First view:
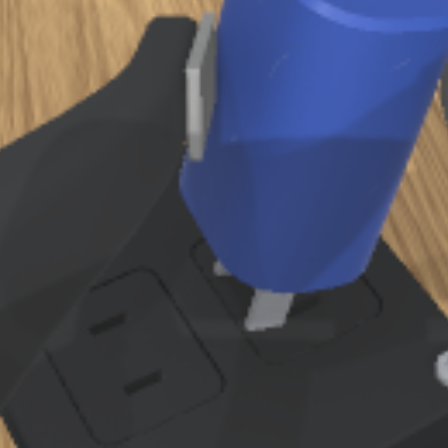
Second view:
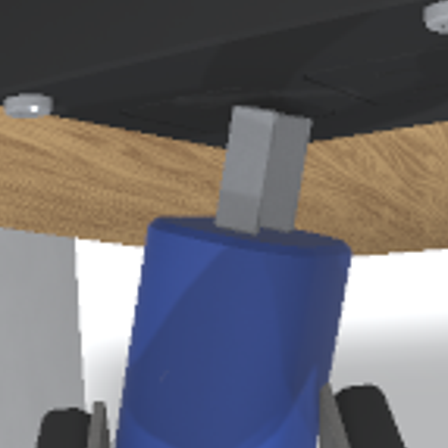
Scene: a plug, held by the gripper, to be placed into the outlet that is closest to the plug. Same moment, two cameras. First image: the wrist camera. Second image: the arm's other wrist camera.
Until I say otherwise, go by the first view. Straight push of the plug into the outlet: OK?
No. Tilt the plug's tail end 13° left and 10° to the near side, pivoting on its tip. Twist it 6° counterclockwise, as seen from its tail end. Shift the plug 6 mm right and 5 mm to the far side. Then push it straight in.

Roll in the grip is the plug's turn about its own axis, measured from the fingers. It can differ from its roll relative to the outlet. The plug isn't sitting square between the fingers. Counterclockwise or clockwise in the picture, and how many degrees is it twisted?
Counterclockwise, 28°

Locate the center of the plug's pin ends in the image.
(247, 298)

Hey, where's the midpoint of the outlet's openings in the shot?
(285, 278)

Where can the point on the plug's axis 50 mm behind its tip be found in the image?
(326, 50)

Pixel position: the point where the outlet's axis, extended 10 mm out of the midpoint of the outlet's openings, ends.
(285, 242)

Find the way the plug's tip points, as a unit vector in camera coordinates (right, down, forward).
[-0.23, 0.82, 0.53]

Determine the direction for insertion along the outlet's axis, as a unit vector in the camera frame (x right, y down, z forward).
[0.00, 0.73, 0.68]

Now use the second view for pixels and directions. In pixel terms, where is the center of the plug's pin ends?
(274, 111)

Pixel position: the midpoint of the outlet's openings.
(231, 112)

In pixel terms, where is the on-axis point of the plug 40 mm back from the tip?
(229, 378)

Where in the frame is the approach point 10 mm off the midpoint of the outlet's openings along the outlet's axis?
(235, 178)

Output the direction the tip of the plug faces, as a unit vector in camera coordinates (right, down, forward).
[0.16, -0.98, -0.08]

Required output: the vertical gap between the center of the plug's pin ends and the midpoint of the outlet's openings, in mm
1 mm

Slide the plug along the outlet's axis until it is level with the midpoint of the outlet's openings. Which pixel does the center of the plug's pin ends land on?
(273, 102)

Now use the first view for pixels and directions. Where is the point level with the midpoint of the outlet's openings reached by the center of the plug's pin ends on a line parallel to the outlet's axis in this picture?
(247, 302)
